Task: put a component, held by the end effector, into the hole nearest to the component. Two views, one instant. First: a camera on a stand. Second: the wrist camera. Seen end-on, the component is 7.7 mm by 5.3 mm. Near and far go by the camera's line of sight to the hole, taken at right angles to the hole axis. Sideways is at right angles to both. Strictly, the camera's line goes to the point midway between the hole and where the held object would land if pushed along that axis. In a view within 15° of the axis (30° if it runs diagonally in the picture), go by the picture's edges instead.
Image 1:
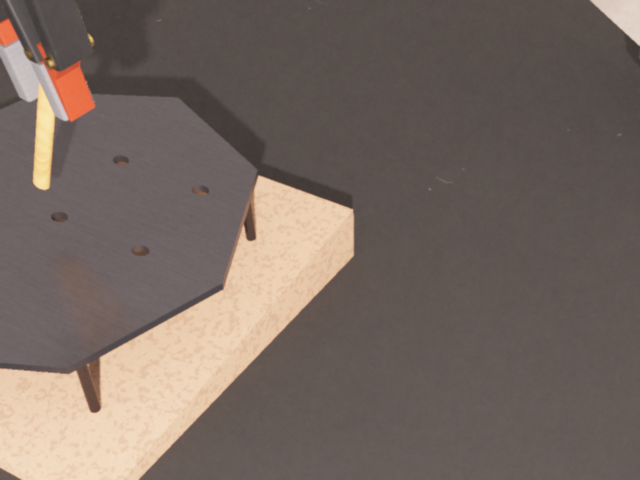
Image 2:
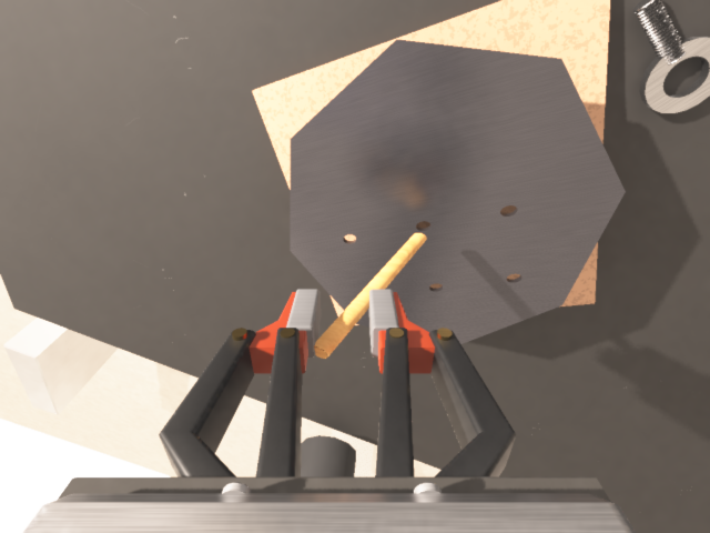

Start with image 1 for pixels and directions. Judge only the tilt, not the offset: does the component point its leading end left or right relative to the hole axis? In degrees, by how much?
12° left
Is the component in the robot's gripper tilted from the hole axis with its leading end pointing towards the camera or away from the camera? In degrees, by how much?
17° away
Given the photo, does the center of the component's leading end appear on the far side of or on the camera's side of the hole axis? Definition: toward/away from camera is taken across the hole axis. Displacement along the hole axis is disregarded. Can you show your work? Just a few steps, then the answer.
Image 1: leading end at [41, 183], hole at [59, 217]
Image 2: leading end at [419, 237], hole at [423, 226]
Let g be the gap along the axis, d the offset away from image 1's camera, and s the offset to the right in image 1
s ≈ -3.0 mm
In image 1 it looks 15.6 mm out along the axis: 0.76 g + 0.64 d = 15.6
In image 2 it looks -1.4 mm across the axis (right is positive): 0.92 d - 0.38 s = -1.4
Solving: g = 22.9 mm, d = -2.8 mm
So: camera's side
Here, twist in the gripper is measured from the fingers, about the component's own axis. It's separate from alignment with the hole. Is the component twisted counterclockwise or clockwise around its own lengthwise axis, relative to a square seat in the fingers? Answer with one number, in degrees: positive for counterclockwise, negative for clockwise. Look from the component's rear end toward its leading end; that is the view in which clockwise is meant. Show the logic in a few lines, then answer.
Across its leading end, its midline runs from [34, 178] to [48, 188]
Square in the fingers, that would run from [36, 176] to [46, 189]
So it's rolled about 17° counterclockwise
So: 17
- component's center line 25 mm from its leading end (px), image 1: [43, 146]
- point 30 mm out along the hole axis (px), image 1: [42, 164]
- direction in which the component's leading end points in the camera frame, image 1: [-0.23, 0.55, 0.80]
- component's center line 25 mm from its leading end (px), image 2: [397, 262]
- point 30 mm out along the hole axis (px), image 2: [421, 250]
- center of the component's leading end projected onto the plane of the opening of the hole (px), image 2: [421, 219]
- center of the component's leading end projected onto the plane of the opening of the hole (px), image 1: [53, 222]
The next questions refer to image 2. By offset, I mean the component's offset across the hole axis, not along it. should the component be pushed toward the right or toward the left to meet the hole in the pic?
toward the right
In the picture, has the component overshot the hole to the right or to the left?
It has overshot to the left.
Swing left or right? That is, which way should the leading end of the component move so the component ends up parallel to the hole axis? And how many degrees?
20° left
